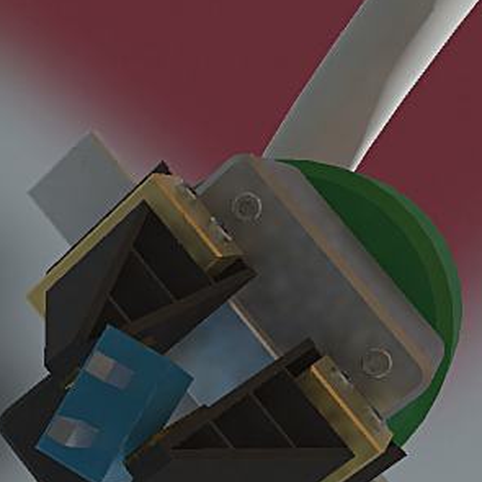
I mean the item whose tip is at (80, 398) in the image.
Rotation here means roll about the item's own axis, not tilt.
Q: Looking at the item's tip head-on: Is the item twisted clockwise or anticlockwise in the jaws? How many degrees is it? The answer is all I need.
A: 20 degrees anticlockwise
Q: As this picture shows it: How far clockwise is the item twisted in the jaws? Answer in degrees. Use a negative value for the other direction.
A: -20
